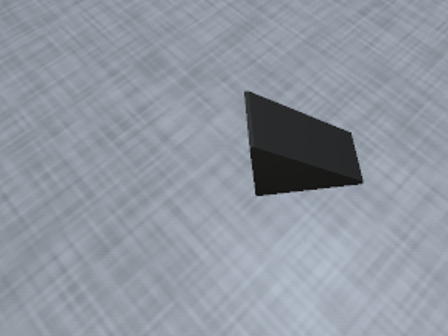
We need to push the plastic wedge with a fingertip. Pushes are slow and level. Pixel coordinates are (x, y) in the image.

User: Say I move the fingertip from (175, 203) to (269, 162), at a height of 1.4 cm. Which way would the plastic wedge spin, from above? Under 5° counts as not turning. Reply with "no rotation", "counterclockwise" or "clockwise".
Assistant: no rotation
